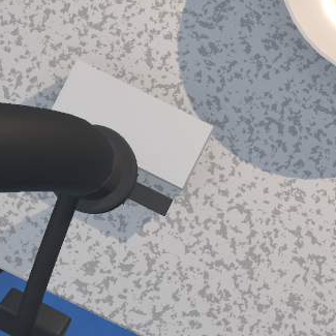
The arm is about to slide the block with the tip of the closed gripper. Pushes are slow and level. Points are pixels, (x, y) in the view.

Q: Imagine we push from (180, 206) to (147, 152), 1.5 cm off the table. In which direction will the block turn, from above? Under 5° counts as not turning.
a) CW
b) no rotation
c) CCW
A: c
